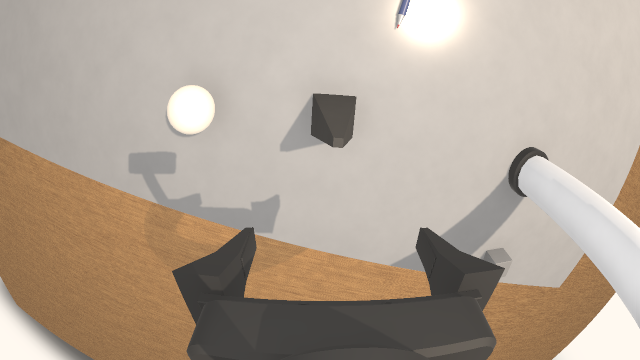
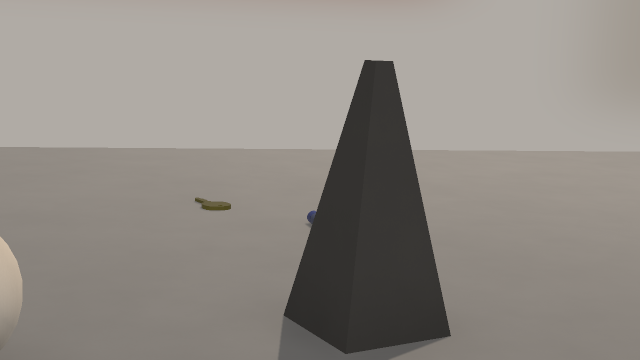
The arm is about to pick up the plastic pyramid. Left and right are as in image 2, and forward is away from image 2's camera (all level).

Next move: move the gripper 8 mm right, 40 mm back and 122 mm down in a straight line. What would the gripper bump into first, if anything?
Nothing
